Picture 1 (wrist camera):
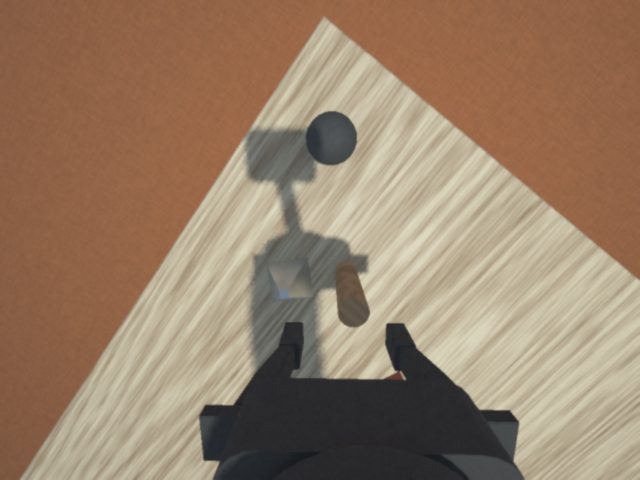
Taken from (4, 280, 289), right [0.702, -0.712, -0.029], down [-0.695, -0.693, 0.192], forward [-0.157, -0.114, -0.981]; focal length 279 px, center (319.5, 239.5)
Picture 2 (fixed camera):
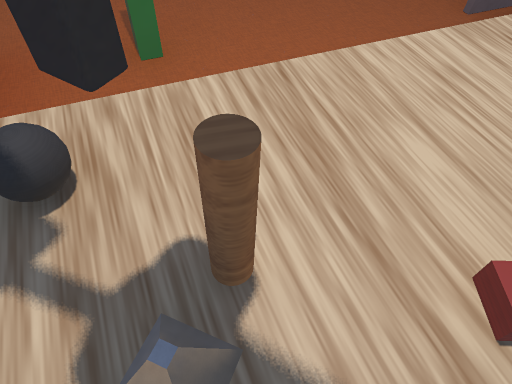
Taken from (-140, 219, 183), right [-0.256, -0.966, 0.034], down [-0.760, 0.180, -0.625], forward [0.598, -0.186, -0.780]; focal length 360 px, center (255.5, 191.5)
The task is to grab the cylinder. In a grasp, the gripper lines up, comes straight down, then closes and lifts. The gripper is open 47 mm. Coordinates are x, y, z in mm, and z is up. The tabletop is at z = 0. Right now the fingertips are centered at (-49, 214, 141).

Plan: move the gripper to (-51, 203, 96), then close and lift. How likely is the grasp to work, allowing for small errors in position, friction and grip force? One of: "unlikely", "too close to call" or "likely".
too close to call

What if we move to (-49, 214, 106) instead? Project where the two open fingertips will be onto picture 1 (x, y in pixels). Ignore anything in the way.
(308, 307) and (375, 308)

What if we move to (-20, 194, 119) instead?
(359, 308) and (433, 308)

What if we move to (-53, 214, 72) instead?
(307, 293) and (364, 293)

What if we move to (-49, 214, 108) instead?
(307, 308) and (375, 309)

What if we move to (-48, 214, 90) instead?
(310, 297) and (372, 298)

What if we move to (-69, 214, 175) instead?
(268, 397) and (367, 399)

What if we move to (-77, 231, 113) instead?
(262, 322) and (330, 323)

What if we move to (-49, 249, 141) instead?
(259, 293) and (342, 294)
